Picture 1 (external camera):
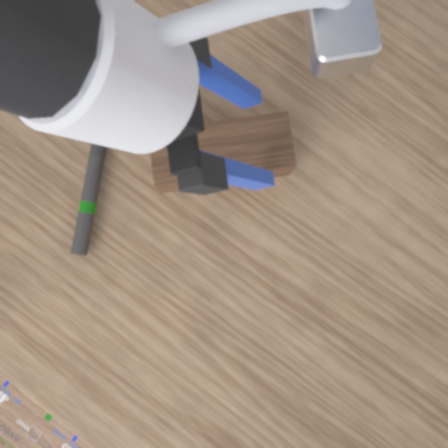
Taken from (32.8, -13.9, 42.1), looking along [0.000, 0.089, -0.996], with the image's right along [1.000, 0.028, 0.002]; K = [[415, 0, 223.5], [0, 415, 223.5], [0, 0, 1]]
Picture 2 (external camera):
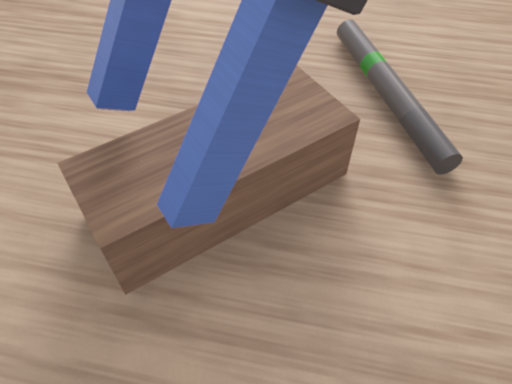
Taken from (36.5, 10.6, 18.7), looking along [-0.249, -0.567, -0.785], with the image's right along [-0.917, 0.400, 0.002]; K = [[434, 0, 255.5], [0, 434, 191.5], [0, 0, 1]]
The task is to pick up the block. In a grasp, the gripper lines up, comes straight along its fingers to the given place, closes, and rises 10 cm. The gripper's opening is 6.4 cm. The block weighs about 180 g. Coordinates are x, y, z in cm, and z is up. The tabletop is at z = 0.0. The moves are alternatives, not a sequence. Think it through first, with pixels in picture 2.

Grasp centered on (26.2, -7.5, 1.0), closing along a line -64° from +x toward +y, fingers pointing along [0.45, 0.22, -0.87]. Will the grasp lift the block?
Open fingertips: (252, 83) and (334, 128)
Their height above the table: 1.0 cm
Way in: clear.
The fingers overlap it by 1.1 cm from their tips.
They only catch its edge, so the first finger pushes it aside.
Answer: No

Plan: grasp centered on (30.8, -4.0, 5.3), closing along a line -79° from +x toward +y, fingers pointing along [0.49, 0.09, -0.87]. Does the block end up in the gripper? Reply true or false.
Open fingertips: (207, 70) and (282, 146)
Their height above the table: 5.3 cm
Way in: clear.
Between the pads: nothing. They close 0.7 cm short of it.
Answer: false

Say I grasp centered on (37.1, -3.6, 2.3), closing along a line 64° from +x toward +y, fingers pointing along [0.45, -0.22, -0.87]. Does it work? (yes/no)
Open fingertips: (107, 251) and (138, 145)
Their height above the table: 2.3 cm
Way in: a finger hits the block at (170, 118).
Answer: no

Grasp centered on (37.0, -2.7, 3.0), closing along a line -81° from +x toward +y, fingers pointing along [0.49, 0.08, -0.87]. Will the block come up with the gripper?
Open fingertips: (102, 155) and (157, 249)
Their height above the table: 3.0 cm
Way in: clear.
The fingers overlap it by 1.9 cm from their tips.
Width at the pads: 5.2 cm
Once gripped, the pads press on it head-on.
Weight: about 180 g
Center of mass: (218, 169)
The pads can hold that.
Answer: Yes

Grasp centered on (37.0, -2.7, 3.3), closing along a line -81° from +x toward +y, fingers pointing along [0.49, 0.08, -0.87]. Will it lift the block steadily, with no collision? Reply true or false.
Open fingertips: (102, 149) and (158, 244)
Their height above the table: 3.3 cm
Way in: clear.
The fingers overlap it by 1.5 cm from their tips.
Width at the pads: 5.2 cm
Once gripped, the pads press on it head-on.
Weight: about 180 g
Center of mass: (218, 169)
The pads can hold that.
Answer: true
